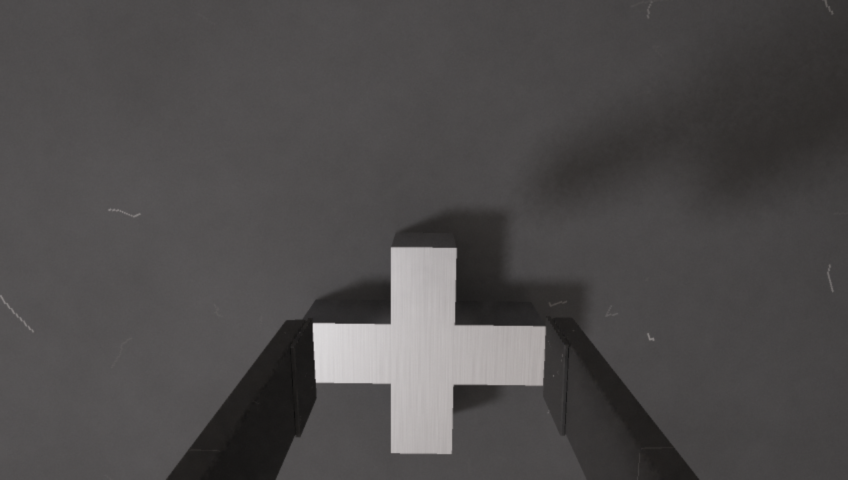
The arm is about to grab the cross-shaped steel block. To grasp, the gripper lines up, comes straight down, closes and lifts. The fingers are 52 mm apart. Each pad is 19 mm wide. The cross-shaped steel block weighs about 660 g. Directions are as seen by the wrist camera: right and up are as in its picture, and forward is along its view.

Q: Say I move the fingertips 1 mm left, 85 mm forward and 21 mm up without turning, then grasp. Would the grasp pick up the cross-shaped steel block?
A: Yes

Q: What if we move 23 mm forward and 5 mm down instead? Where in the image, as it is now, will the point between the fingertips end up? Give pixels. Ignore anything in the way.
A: (428, 357)

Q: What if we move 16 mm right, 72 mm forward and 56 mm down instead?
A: (471, 469)

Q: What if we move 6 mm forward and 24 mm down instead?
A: (429, 453)

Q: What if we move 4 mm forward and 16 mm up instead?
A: (429, 285)

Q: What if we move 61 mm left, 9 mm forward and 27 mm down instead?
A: (178, 458)

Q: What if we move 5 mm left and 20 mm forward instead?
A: (410, 341)

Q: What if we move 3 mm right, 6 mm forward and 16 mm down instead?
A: (440, 420)
